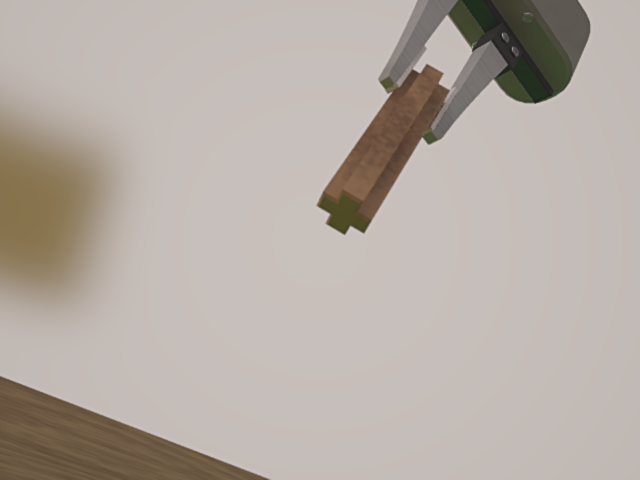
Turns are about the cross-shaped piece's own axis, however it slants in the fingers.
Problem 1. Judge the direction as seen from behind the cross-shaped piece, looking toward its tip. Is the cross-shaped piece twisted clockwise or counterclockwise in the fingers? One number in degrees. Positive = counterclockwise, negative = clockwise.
-27
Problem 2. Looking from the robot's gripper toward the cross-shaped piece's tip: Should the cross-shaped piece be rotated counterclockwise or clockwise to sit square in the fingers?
Counterclockwise
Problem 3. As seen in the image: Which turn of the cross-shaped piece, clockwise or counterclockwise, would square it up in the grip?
Clockwise
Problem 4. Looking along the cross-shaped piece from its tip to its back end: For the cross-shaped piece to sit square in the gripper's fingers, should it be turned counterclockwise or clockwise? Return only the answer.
Clockwise
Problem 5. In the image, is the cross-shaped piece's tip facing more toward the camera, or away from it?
Toward
